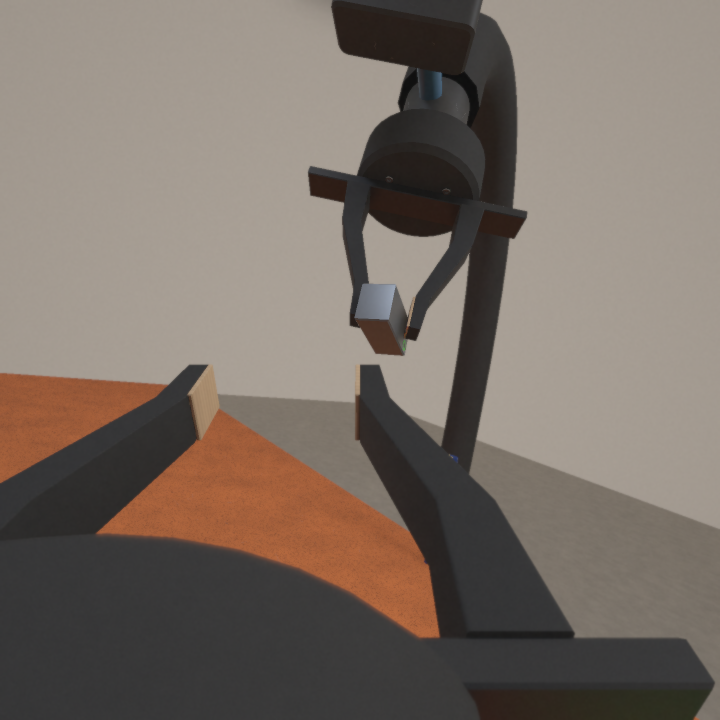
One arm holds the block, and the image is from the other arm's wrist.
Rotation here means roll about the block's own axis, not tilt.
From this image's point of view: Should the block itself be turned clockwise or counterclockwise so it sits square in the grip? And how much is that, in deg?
18 degrees clockwise

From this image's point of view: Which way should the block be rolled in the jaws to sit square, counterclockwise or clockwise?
Clockwise

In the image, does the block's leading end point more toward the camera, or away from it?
Toward
